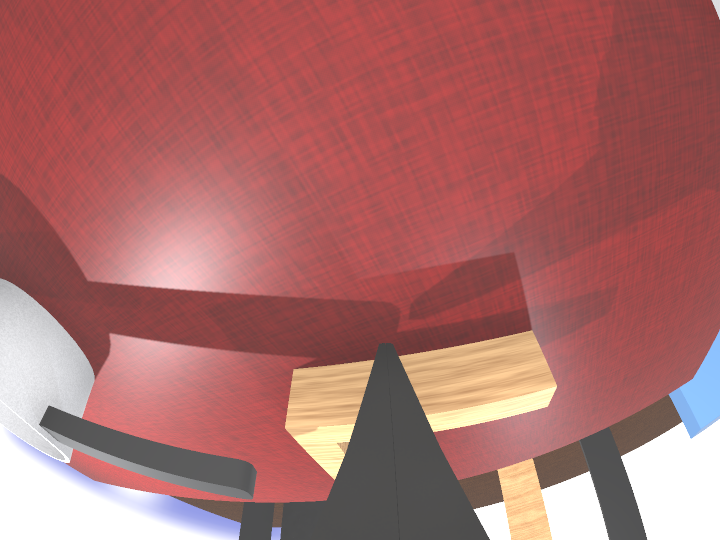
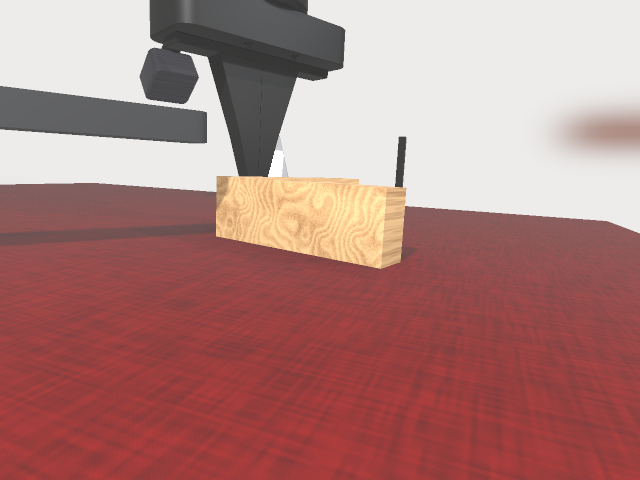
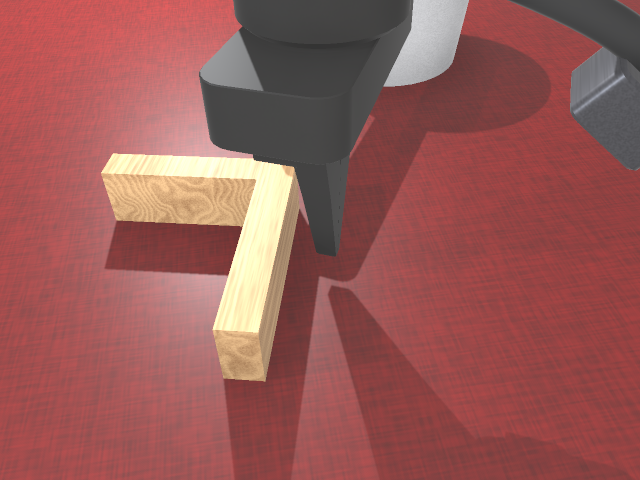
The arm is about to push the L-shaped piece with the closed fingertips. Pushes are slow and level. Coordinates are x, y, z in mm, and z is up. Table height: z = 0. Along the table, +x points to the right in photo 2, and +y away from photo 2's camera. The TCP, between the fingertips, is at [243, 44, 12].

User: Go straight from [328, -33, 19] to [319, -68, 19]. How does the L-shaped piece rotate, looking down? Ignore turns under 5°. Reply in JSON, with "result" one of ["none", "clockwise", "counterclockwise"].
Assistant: {"result": "clockwise"}
